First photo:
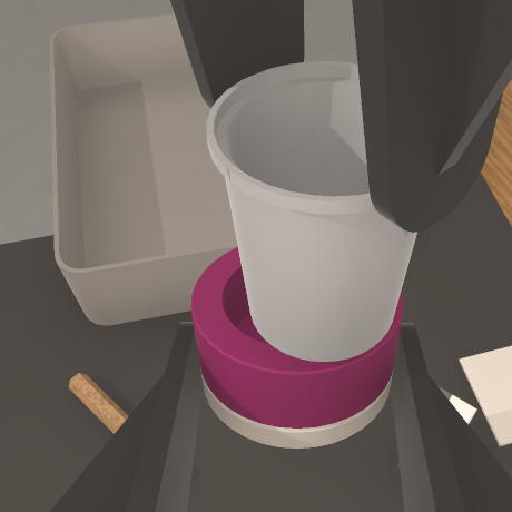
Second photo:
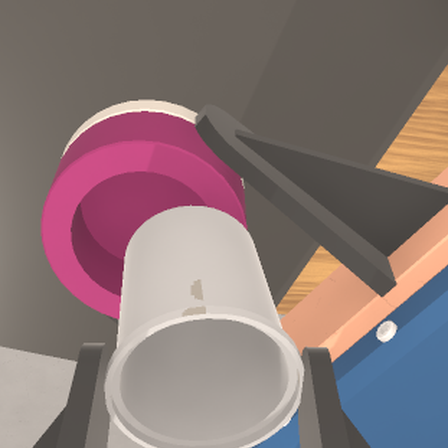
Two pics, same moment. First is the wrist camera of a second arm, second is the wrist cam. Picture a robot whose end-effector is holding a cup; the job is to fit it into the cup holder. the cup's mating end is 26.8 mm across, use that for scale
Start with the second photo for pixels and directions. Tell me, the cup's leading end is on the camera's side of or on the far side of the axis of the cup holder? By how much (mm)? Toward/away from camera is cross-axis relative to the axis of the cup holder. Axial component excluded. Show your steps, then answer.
The second photo: leading end at [190, 262], cup holder at [144, 240]
The first photo: leading end at [322, 303], cup holder at [297, 294]
Let g be the gap along the axis, d the offset away from the second photo's camera, and s the offset to the right in the second photo
s ≈ 9.9 mm
In the second photo it looks 3.1 mm out along the axis: 0.49 g + 0.87 d - 0.05 s = 3.1
In the first photo it looks -1.6 mm out along the axis: 0.76 g - 0.36 d - 0.54 s = -1.6
Solving: g = 5.4 mm, d = 1.1 mm
Final answer: far side, 1.1 mm

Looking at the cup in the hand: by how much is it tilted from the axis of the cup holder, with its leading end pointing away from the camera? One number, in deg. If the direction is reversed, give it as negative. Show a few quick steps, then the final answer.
Leading end at [190, 262]
30 mm back along its center line: [202, 361]
If it were straight, that would be at [186, 351]
The difference has a component of 10.0 px away from the camera
At about 4.55 px/mm, that's 10.0 / 4.55 = 2.2 mm
Its rear end leans asin(2.2 / 30) = 4° that way, so its leading end points towards the camera
Final answer: -4
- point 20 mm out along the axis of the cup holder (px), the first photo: [298, 209]
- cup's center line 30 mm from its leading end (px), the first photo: [328, 168]
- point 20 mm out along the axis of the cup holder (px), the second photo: [137, 292]
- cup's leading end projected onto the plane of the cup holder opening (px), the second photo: [191, 249]
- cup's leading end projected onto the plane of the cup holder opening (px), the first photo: [321, 324]
